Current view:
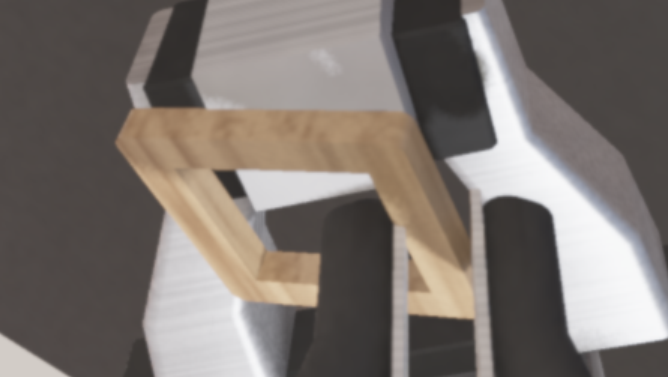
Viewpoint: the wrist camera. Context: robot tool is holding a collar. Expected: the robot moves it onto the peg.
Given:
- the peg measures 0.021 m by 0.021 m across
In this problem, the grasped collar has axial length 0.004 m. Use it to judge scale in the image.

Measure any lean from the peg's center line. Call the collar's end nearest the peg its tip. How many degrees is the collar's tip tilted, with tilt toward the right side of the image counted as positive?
13°
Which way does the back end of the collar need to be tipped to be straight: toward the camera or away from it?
The back end needs to be tipped toward the camera.
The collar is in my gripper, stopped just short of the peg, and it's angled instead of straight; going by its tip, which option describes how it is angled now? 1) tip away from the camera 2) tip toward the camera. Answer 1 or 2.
2
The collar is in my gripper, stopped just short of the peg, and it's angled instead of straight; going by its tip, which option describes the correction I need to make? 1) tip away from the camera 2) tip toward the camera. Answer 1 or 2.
1
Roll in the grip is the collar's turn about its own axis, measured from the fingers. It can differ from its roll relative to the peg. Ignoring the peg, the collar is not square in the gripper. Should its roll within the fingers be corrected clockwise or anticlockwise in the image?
Clockwise
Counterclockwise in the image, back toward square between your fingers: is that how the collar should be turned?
No
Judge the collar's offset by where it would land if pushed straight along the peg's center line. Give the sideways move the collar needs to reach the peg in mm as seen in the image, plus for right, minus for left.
-1.2 mm
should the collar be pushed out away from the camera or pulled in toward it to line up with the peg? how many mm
pulled in toward the camera, 2.8 mm
